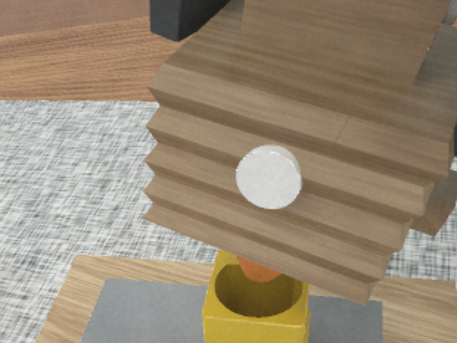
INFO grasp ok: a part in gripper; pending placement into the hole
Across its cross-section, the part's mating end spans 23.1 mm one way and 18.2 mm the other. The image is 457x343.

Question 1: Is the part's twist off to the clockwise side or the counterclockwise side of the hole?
clockwise
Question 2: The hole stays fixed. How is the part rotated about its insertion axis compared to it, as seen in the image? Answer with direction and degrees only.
clockwise 14 degrees
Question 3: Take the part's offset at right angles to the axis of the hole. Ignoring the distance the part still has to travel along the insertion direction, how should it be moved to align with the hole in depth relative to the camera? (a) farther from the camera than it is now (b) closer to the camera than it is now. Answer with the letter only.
b
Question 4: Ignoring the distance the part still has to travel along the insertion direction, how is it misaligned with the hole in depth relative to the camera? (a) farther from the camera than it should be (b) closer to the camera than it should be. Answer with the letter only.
a
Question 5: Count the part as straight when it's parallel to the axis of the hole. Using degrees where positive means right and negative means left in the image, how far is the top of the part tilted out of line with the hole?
11°
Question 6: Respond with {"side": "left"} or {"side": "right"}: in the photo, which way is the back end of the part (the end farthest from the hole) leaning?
{"side": "right"}
